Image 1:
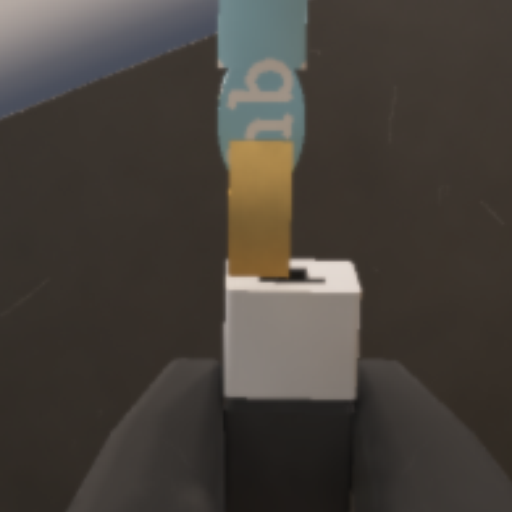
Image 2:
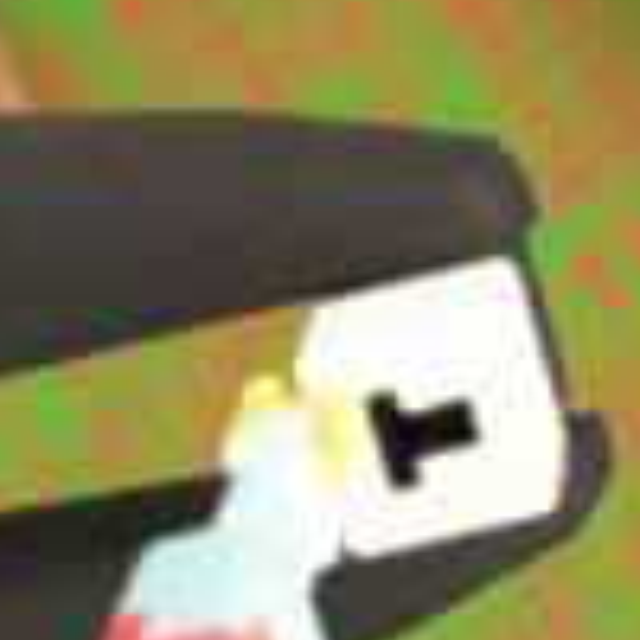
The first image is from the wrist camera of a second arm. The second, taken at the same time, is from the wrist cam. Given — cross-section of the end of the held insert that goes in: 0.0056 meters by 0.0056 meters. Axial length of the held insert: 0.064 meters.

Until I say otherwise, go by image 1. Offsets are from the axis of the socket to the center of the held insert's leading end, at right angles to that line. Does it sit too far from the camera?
No.
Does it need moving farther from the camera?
Yes.
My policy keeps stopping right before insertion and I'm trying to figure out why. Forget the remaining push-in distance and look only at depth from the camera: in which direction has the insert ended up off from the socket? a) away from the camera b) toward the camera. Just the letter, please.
b
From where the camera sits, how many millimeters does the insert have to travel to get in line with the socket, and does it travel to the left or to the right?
3 mm, to the right
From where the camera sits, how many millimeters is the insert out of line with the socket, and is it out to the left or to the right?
3 mm, to the left
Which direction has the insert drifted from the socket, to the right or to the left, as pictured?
It has drifted to the left.
